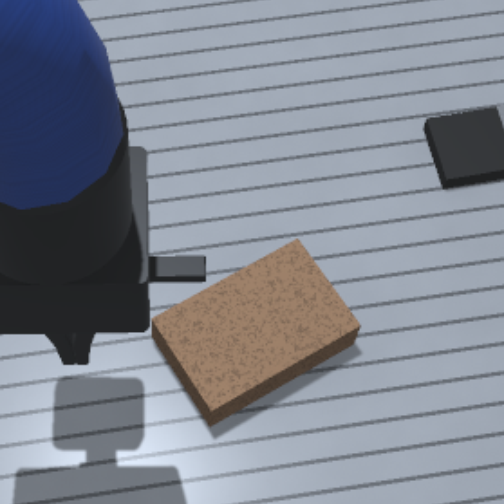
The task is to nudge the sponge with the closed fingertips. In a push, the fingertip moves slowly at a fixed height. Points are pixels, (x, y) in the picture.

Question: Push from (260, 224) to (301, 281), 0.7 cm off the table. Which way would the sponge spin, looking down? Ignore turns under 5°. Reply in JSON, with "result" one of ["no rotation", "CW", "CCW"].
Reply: {"result": "CW"}
